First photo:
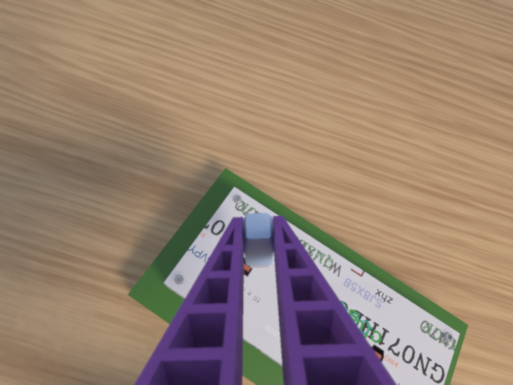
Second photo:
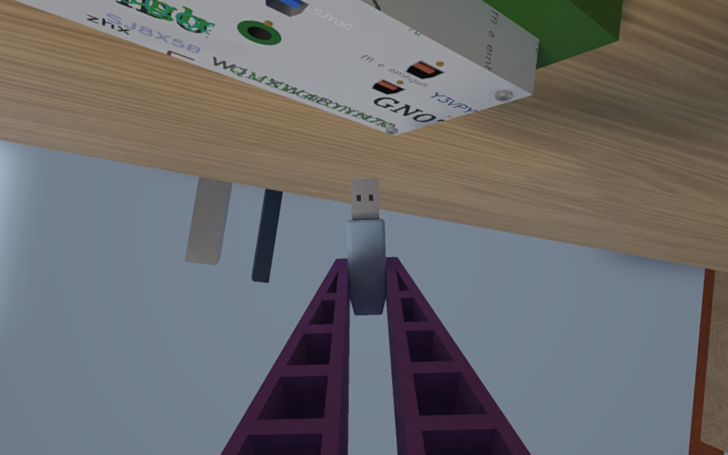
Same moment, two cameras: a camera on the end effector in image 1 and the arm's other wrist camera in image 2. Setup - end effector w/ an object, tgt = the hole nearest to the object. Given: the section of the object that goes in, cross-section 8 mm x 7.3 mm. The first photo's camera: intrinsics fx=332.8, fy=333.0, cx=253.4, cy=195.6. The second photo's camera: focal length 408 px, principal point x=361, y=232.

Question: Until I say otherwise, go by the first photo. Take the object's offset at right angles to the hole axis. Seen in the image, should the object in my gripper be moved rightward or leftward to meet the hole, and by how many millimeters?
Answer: Leftward, 2.8 mm
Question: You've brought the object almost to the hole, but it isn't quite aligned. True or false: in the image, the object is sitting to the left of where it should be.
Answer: False
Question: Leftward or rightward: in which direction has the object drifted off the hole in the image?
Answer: Rightward
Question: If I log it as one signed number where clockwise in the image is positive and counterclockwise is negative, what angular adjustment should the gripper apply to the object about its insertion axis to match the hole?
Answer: 33°
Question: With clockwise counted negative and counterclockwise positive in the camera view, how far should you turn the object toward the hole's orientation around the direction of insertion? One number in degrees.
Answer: -33°
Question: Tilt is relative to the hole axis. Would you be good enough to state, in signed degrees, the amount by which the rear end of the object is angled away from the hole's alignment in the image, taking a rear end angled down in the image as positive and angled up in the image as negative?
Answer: -6°
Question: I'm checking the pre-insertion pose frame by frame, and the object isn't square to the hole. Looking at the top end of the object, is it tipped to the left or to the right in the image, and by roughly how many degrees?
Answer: To the left, about 10°
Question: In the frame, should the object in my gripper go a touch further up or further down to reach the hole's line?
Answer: up
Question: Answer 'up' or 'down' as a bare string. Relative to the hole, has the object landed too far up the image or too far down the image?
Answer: down
